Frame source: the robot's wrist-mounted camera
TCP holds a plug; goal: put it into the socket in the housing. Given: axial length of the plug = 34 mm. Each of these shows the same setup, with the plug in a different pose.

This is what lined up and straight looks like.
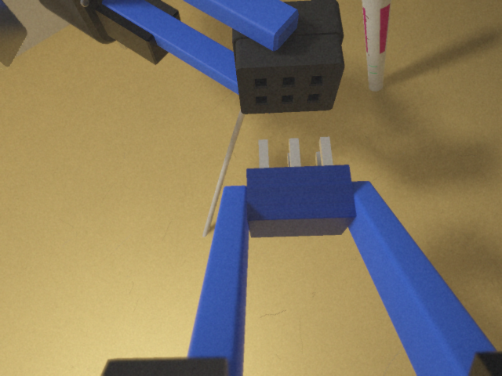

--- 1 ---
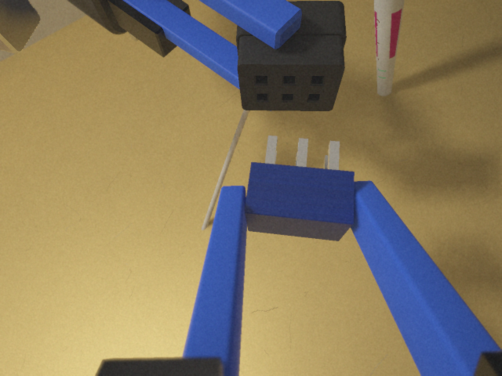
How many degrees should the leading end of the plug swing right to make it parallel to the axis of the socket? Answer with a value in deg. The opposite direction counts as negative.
-5
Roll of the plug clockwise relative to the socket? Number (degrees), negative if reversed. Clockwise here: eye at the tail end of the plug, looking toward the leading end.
0
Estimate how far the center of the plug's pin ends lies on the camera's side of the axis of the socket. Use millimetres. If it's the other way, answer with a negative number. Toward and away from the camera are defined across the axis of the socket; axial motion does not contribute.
1
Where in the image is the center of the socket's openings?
(288, 89)
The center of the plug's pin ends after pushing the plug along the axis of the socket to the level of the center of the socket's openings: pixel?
(301, 88)

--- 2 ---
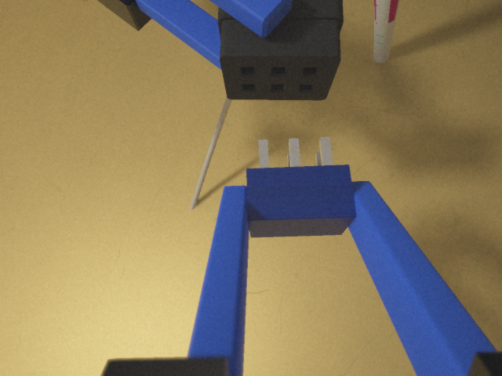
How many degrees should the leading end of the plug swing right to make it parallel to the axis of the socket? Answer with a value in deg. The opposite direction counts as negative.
3
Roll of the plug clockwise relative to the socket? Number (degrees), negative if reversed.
-1
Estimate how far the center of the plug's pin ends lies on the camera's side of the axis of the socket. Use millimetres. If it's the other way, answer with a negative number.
-10
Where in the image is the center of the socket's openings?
(278, 80)
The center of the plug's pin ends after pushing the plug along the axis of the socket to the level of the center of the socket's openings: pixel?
(292, 92)

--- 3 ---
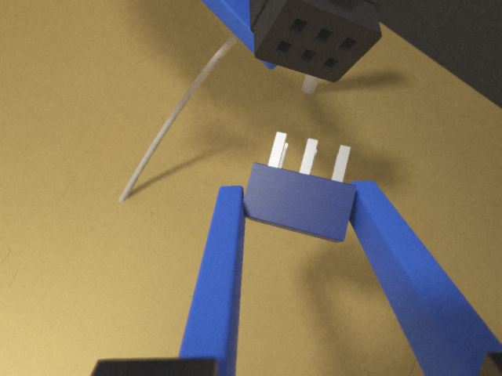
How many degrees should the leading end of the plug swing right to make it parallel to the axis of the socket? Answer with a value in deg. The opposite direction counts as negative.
-19
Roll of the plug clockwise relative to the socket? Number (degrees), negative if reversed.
-32
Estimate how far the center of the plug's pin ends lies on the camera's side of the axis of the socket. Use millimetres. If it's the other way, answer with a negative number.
-7
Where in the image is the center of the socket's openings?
(316, 46)
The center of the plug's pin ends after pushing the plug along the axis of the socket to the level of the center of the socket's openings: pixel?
(304, 61)

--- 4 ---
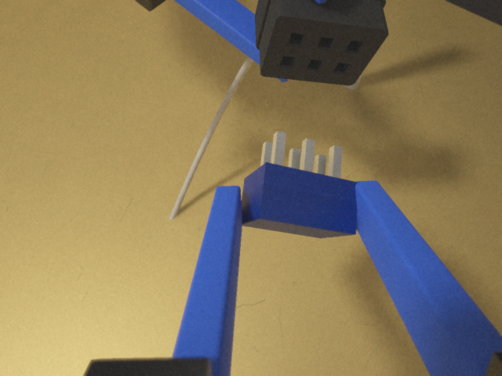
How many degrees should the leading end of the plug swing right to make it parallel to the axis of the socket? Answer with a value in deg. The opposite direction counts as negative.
-10
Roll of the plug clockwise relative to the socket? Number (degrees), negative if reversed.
8
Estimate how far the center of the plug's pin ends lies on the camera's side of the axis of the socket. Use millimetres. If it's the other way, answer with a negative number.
-10
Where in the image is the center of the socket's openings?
(320, 55)
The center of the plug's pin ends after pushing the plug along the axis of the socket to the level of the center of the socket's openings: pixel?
(295, 76)

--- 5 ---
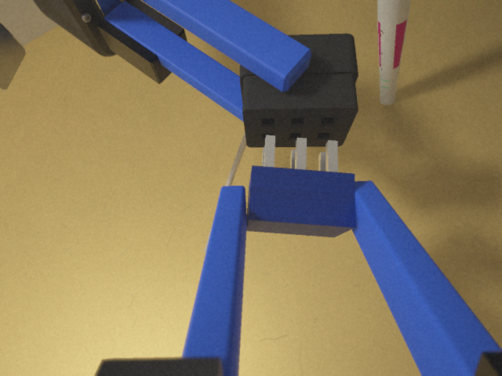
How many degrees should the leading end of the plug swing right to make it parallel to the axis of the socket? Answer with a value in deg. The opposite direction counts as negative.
-4
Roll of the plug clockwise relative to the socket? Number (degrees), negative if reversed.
6
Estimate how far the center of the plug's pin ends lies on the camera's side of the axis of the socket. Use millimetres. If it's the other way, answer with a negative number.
2
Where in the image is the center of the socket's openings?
(296, 129)
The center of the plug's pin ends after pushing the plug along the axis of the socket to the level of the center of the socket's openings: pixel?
(297, 126)

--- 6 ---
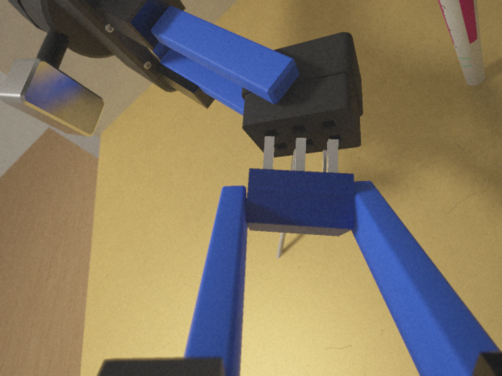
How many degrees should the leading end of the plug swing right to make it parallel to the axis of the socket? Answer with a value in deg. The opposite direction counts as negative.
-1
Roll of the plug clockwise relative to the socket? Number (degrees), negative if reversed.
21
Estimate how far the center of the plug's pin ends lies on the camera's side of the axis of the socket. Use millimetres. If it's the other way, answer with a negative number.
6
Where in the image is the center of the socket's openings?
(303, 136)
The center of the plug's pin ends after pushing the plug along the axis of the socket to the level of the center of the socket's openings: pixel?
(299, 129)

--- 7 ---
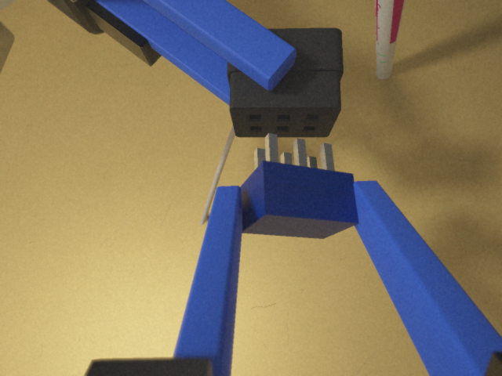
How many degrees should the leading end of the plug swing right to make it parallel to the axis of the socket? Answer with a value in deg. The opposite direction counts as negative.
3
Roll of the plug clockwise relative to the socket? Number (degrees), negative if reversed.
23
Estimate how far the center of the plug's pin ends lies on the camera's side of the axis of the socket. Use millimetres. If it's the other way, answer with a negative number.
4
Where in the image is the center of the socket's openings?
(283, 123)
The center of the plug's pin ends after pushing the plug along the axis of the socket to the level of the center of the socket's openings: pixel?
(291, 119)
